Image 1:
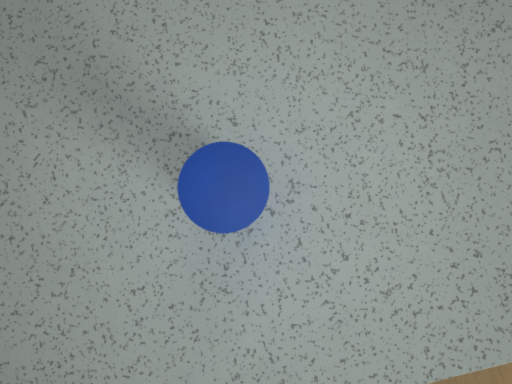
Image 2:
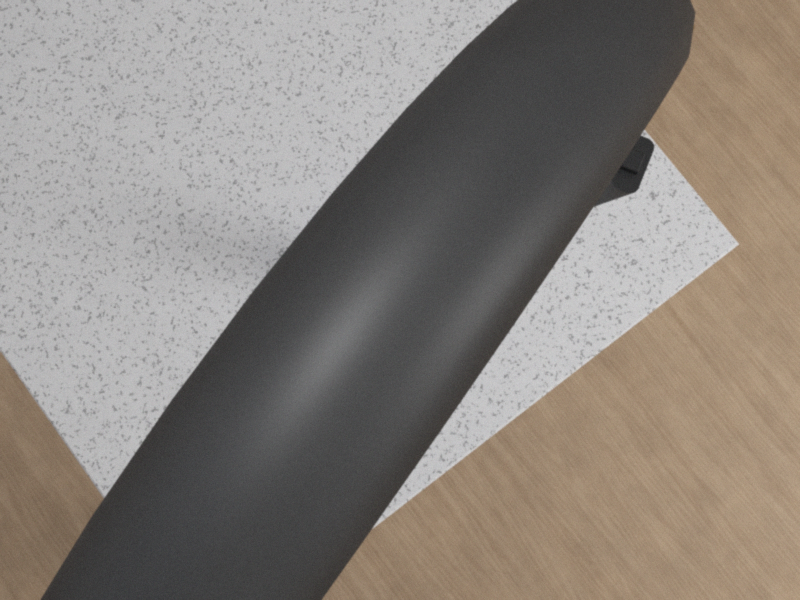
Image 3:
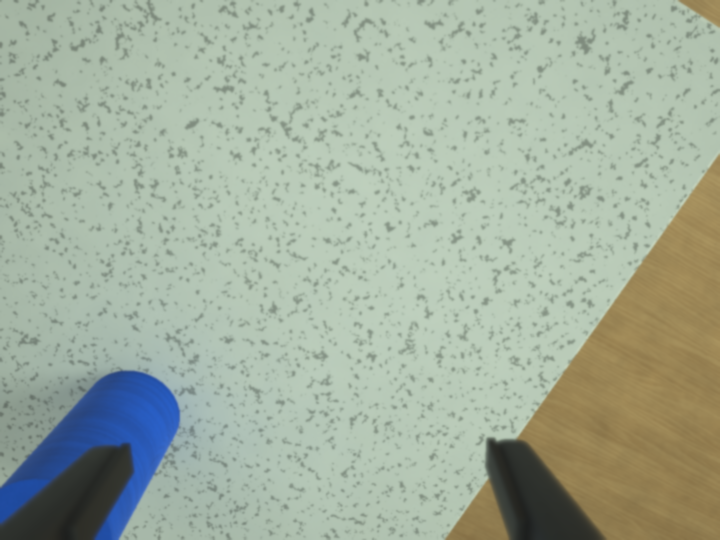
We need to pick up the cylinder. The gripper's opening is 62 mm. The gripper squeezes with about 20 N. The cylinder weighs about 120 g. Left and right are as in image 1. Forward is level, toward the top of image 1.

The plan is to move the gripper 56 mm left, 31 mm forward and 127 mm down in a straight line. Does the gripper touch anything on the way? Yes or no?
No
